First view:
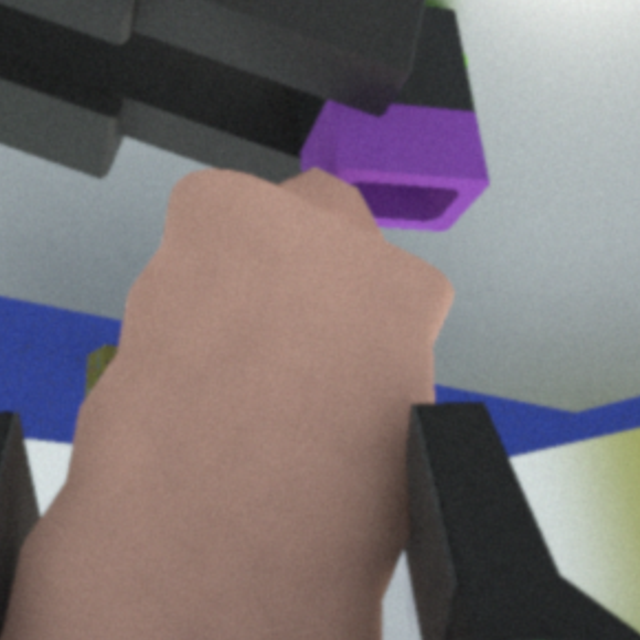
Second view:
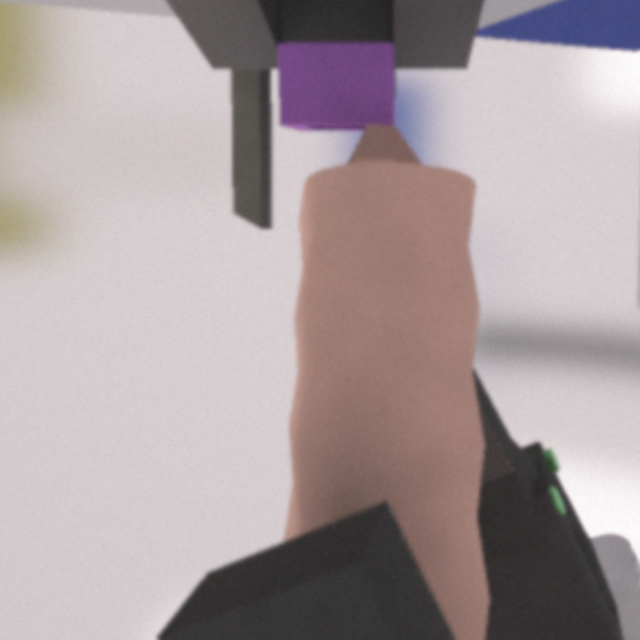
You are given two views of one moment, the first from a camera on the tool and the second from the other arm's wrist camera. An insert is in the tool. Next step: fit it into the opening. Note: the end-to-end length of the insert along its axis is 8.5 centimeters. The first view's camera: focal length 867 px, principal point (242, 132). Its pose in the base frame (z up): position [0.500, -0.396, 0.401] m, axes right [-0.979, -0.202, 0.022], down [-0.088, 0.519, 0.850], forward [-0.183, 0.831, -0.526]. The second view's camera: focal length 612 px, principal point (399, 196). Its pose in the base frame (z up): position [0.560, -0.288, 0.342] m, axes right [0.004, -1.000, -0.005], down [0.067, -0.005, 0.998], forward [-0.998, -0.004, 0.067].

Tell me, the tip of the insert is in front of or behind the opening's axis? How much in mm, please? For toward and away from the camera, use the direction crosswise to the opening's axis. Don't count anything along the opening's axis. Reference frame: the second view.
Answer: In front, 14 mm

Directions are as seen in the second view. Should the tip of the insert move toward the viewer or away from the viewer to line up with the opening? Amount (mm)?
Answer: Away, 14 mm

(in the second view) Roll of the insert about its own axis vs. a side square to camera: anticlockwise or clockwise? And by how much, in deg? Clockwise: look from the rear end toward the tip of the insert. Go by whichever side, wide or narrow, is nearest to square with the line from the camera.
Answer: Clockwise, 9 degrees

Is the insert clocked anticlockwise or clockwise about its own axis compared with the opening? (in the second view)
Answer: Clockwise

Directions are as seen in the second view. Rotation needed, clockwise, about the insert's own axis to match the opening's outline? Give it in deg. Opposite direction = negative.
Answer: -11

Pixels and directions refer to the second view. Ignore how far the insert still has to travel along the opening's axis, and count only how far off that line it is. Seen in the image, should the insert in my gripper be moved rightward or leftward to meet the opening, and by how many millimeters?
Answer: Leftward, 6 mm

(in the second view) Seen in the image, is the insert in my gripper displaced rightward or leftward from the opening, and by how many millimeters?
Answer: Rightward, 6 mm

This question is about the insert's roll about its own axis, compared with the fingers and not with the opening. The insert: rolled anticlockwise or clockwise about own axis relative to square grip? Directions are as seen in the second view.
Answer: Clockwise

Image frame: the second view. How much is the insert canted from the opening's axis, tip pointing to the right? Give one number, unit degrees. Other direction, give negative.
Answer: 2

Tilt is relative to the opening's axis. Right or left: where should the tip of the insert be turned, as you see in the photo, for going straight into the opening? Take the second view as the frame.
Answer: left

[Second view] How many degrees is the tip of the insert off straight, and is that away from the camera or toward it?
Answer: 19°, away from the camera

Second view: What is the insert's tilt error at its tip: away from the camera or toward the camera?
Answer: The tip is off by 19° away from the camera.
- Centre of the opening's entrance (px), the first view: (394, 202)
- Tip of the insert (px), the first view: (329, 184)
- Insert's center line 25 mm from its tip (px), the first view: (285, 332)
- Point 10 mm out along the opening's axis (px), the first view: (402, 259)
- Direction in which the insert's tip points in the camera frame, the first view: [0.30, -0.78, 0.56]
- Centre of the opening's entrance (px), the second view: (343, 128)
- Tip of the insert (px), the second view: (378, 134)
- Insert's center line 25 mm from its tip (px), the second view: (376, 292)
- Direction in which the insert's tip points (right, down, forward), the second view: [0.00, -0.97, 0.26]
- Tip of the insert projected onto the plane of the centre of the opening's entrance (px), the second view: (378, 124)
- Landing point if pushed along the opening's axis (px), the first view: (328, 175)
